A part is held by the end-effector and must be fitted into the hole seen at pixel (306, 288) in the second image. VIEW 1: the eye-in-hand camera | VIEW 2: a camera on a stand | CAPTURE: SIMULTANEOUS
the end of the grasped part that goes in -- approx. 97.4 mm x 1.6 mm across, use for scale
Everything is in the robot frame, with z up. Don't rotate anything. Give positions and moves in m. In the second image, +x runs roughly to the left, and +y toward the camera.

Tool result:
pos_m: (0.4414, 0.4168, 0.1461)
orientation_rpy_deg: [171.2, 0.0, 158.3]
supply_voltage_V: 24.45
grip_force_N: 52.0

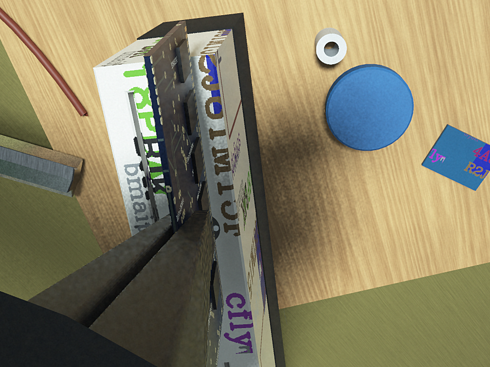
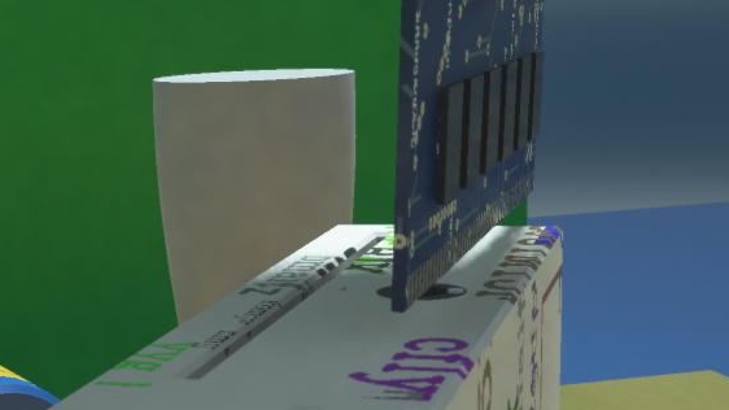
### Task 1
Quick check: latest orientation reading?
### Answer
[171.2, 0.0, 158.3]
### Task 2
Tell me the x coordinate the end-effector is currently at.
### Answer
0.4414
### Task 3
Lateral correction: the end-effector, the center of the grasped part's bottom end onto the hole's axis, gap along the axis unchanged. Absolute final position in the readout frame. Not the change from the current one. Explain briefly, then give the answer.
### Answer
Now at (0.4414, 0.4168, 0.1461)
Move by (0.0252, 0.0119, 0.0000)
x: 0.4414 + 0.0252 = 0.4666
y: 0.4168 + 0.0119 = 0.4287
z: 0.1461 + 0.0000 = 0.1461
So: (0.4666, 0.4287, 0.1461)
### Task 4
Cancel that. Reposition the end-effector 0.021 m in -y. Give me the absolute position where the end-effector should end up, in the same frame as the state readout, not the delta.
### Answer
(0.4414, 0.3958, 0.1461)
